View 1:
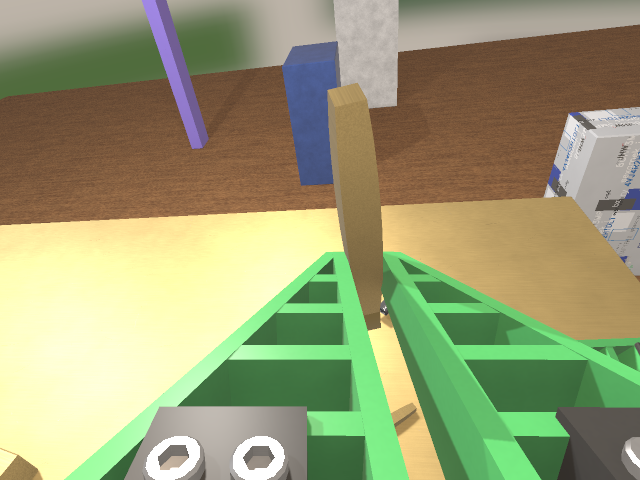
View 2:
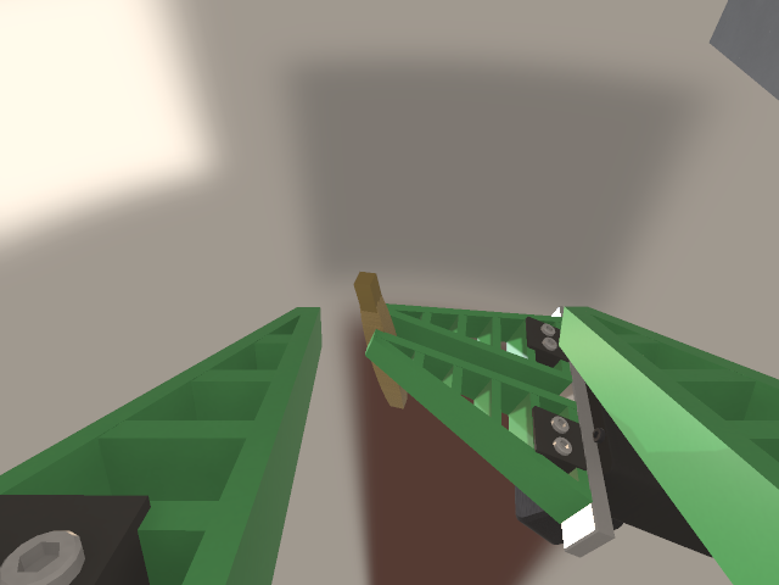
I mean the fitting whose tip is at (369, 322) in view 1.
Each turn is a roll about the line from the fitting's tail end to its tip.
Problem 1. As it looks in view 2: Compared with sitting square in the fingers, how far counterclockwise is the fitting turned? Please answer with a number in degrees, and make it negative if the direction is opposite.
-9
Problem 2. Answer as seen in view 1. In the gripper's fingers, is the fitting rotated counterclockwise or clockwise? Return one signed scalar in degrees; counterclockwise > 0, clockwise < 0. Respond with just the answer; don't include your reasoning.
9
